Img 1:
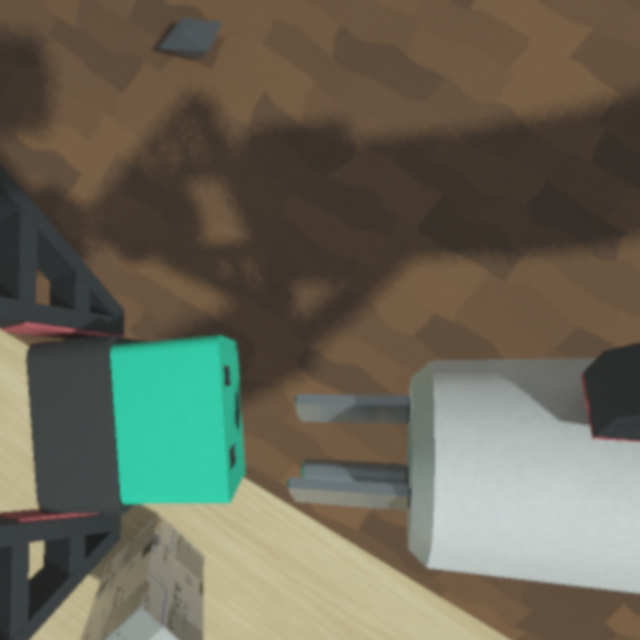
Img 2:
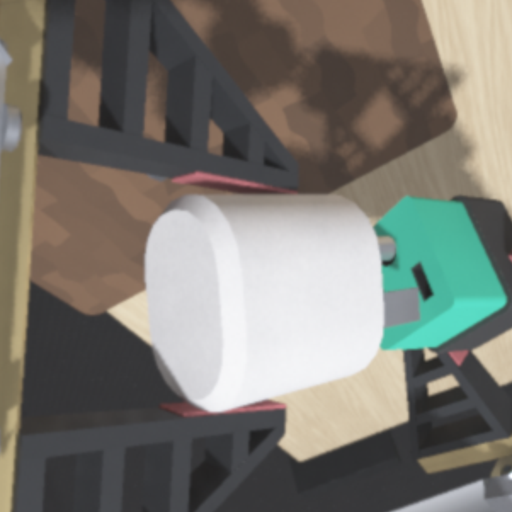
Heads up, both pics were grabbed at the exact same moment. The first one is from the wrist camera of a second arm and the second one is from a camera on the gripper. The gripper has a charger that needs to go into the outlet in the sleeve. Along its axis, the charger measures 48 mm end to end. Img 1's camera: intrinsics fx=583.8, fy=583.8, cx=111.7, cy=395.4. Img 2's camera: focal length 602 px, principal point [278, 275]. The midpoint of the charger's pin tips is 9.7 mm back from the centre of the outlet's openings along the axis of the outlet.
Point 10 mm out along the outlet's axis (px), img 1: [296, 410]
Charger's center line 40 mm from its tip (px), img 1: [636, 478]
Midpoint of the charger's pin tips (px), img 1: [298, 460]
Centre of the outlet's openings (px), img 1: [233, 413]

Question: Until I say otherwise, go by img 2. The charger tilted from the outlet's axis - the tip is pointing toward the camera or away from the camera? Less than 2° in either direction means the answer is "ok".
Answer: Away

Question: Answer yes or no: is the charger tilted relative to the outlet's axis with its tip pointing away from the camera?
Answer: Yes

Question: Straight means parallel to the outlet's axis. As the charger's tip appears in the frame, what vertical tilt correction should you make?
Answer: Tip tilted down

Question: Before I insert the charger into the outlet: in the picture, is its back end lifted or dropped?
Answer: Dropped

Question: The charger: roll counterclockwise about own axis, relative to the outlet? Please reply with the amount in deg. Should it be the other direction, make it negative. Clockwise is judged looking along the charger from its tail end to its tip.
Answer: -29

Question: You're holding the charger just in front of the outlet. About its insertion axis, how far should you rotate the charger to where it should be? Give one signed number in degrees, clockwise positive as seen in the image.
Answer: -29°
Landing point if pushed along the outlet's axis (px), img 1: [233, 461]
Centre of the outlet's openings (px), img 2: [395, 275]

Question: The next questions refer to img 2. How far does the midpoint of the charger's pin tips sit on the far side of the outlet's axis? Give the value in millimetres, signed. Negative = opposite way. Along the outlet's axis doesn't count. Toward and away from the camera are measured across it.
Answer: -8.7

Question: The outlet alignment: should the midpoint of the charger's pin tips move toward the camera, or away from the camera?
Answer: Away
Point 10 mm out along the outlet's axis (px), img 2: [360, 274]
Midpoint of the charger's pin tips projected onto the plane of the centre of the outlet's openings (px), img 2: [424, 277]
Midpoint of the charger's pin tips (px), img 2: [389, 277]

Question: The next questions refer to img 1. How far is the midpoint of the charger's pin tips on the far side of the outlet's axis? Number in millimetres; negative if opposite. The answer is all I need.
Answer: -3.9
